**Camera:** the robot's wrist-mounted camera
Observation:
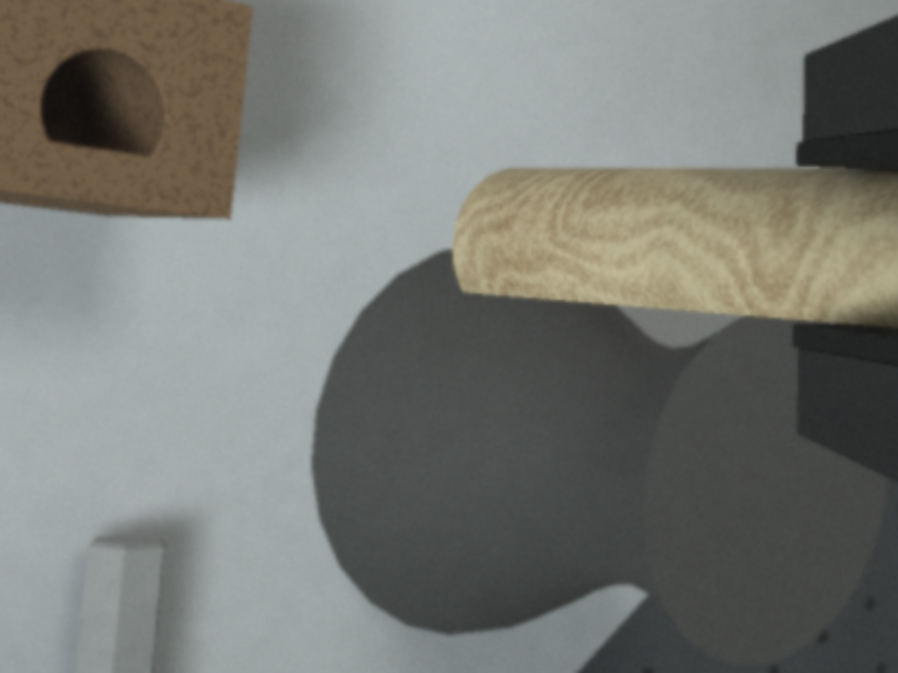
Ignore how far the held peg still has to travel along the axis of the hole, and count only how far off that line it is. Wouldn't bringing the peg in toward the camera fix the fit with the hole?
Yes
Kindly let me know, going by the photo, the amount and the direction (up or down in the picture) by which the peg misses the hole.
Down, 15.1 mm
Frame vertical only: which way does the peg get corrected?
Toward the top
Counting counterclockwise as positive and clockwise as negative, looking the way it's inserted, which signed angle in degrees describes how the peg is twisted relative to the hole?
5°
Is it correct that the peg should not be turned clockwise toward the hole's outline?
No
